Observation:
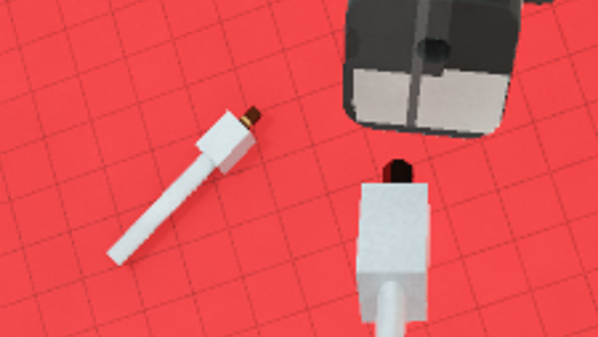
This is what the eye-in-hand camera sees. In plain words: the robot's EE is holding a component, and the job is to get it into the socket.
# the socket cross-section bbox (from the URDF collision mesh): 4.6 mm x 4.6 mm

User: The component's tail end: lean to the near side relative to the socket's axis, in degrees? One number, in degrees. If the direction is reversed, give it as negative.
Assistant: +2.0
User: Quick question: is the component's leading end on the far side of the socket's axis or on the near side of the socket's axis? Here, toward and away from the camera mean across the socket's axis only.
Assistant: far side
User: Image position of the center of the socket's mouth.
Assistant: (433, 50)
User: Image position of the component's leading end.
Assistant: (398, 169)
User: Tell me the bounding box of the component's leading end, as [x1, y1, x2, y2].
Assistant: [383, 159, 414, 180]
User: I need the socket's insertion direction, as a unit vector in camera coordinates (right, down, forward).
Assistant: [0.11, -0.89, 0.45]
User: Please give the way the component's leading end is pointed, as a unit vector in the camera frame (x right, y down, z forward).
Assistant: [0.06, -0.87, 0.48]
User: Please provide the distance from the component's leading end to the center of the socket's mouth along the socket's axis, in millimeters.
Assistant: 11.1
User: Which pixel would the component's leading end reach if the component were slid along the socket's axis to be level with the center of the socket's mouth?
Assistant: (405, 110)
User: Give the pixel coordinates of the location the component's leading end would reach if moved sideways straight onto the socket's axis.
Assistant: (426, 112)
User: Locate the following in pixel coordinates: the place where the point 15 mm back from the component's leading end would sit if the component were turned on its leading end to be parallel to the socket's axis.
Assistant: (388, 256)
